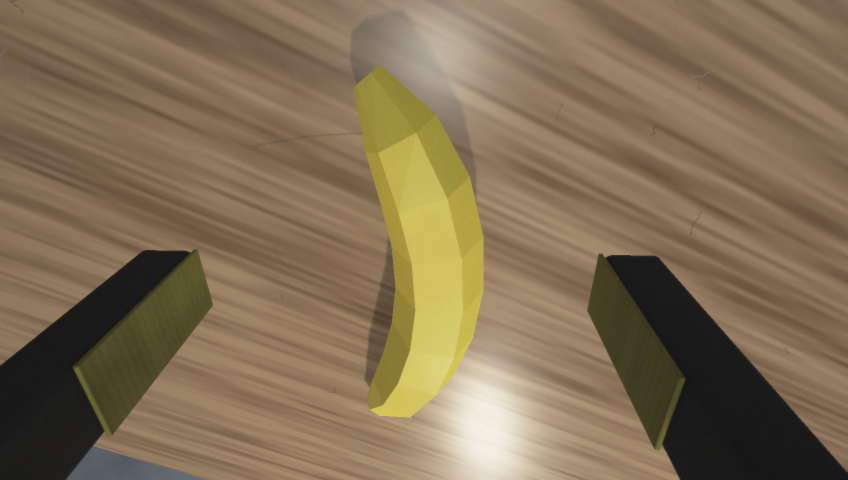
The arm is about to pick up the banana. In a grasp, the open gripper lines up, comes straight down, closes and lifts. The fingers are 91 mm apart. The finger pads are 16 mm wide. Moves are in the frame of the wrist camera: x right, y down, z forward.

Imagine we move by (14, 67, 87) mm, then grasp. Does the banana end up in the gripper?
No

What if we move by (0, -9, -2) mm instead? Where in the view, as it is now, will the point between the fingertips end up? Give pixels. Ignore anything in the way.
(395, 240)

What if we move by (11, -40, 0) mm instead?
(442, 111)

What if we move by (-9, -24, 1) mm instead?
(358, 180)
